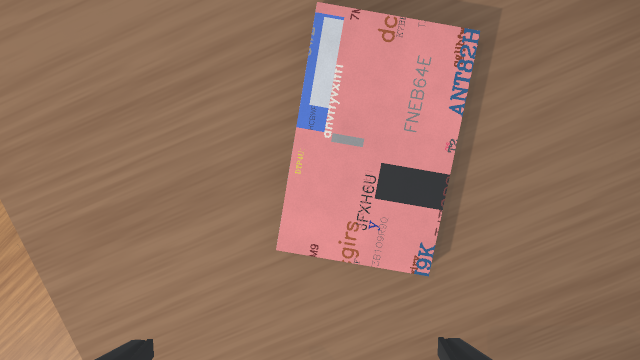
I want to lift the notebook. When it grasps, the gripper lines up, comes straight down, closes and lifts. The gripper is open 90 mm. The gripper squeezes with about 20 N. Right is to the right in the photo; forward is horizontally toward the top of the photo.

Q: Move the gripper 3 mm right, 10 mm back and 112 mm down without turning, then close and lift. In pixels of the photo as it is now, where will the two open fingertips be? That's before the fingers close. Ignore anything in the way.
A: (238, 265) and (390, 264)

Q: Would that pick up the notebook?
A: No

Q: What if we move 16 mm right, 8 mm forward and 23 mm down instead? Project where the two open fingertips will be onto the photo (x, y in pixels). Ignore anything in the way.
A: (221, 294) and (465, 293)

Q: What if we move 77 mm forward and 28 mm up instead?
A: (90, 95) and (480, 90)

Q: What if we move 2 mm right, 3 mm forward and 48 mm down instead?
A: (203, 282) and (411, 281)

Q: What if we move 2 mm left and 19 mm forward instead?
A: (145, 288) and (433, 286)
